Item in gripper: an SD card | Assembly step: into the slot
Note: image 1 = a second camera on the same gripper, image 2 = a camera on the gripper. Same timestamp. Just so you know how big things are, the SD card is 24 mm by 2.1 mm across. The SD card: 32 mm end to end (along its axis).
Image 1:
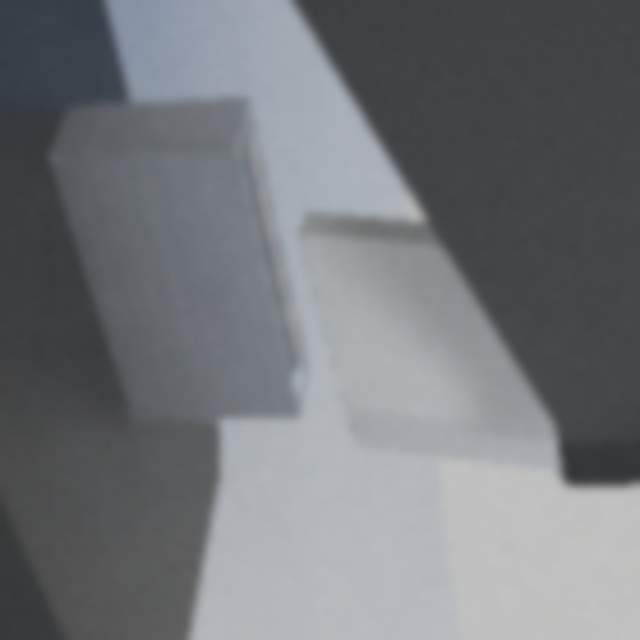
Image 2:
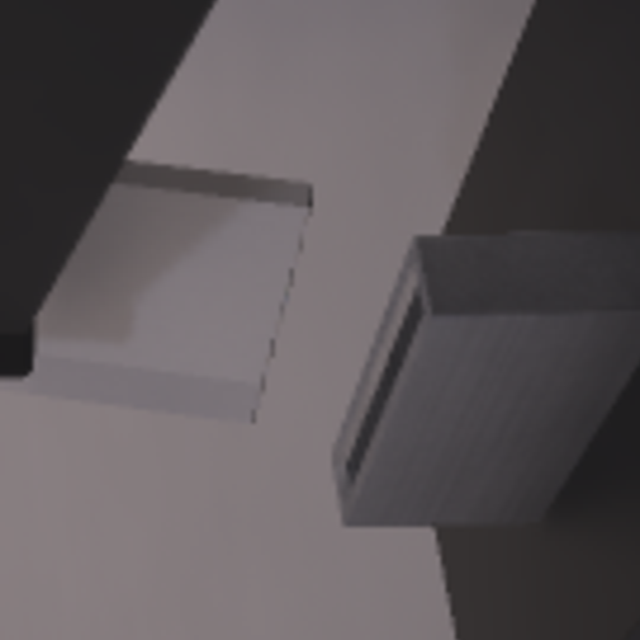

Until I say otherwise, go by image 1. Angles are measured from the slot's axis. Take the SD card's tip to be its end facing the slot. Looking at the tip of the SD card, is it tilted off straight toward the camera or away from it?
Away
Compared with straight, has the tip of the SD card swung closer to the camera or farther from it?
farther
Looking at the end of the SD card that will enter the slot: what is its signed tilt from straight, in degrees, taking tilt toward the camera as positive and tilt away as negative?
-8°
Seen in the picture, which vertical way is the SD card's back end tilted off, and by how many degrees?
Down, 7°
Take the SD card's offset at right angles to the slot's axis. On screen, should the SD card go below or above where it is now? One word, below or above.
above
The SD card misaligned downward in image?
Yes
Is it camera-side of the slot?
Yes.
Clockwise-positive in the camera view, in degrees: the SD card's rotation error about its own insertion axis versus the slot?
-5°
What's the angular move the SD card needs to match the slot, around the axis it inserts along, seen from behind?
5 degrees clockwise
